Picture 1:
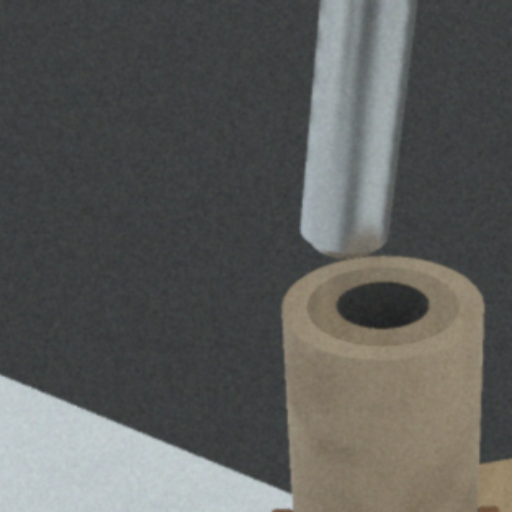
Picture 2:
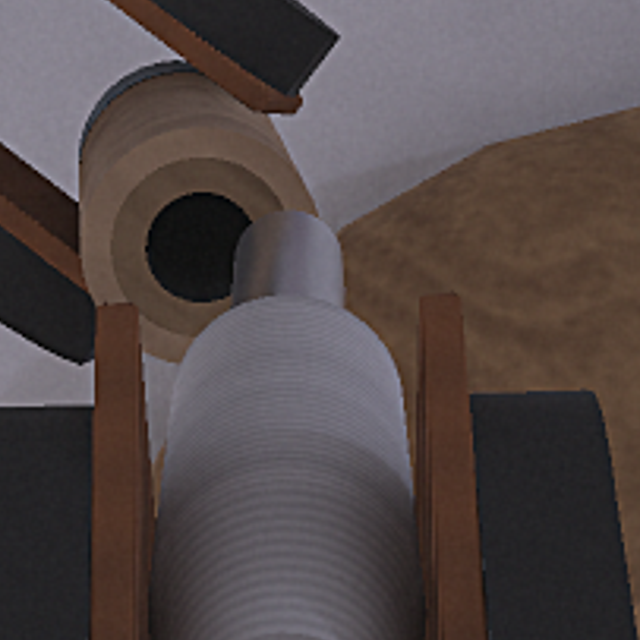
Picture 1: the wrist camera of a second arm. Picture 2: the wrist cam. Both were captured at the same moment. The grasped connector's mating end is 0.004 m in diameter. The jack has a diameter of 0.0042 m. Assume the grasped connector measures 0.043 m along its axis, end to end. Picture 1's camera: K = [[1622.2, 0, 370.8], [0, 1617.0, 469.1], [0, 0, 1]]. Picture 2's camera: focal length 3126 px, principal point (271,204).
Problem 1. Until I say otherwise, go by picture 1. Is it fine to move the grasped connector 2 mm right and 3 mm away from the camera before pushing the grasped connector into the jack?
Not yet. That move goes the wrong way. Tilt the grasped connector's rear end 7 degrees left, pivoting on its tip. Shift the grasped connector 2 mm right and 3 mm toward the camera. Then slide it straight in.
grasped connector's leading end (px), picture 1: (343,243)
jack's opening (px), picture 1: (382,305)
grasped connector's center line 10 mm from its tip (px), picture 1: (365,33)
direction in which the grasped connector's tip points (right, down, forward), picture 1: [-0.10, 0.80, 0.59]
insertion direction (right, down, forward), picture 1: [0.01, 0.80, 0.60]
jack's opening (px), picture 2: (201,247)
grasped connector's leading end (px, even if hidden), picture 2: (288,258)
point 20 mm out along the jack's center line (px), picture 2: (228,351)
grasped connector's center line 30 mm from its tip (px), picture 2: (286,537)
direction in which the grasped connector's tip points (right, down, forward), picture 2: [0.01, -0.24, 0.97]
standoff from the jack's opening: 2 mm
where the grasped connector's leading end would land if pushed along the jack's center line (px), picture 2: (285,250)
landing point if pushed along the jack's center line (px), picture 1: (344,277)

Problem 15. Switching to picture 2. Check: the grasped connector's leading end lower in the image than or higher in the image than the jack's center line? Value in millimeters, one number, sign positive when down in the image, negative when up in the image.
0

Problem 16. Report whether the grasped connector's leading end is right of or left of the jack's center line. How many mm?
right, 3 mm

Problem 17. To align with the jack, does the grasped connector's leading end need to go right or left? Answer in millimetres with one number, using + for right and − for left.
-3
